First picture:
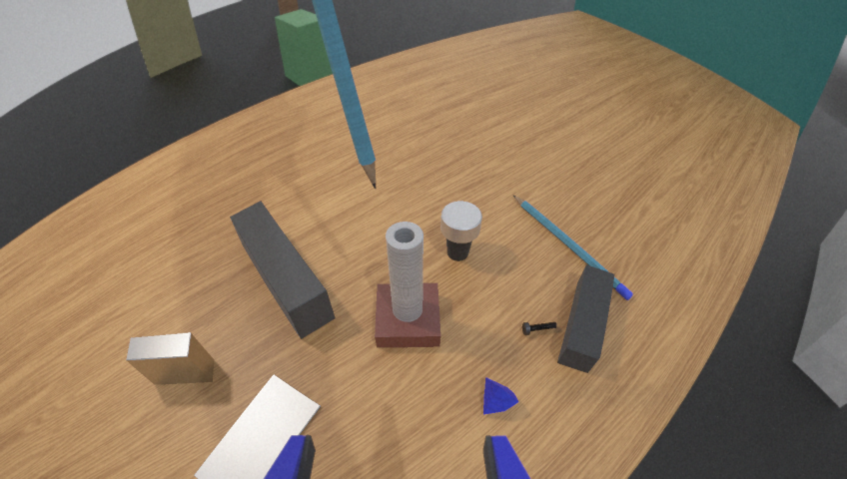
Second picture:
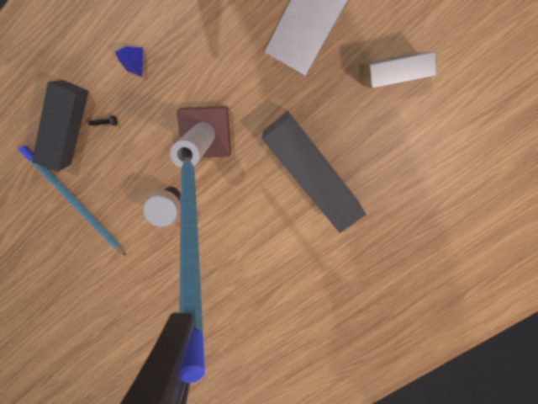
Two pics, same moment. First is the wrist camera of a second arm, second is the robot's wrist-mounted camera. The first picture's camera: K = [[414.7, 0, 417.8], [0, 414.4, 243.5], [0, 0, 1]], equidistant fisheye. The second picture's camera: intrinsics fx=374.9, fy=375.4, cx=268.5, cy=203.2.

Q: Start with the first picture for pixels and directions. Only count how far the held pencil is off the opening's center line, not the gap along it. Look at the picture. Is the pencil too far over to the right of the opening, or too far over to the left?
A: left
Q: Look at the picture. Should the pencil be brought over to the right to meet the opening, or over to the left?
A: right
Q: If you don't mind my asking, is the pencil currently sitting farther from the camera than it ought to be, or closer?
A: closer
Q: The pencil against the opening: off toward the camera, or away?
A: toward the camera
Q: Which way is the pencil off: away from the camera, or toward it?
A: toward
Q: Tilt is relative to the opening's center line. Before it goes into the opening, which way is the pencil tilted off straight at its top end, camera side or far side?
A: Far side
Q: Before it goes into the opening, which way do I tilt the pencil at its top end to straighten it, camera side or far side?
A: Camera side
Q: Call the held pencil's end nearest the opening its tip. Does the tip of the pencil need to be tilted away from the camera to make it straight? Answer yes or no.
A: yes
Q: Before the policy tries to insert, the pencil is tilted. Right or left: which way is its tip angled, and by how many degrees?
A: Right, 10 degrees
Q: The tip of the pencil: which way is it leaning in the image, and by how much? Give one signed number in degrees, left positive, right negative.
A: -10°
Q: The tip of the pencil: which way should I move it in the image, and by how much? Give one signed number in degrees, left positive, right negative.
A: 10°
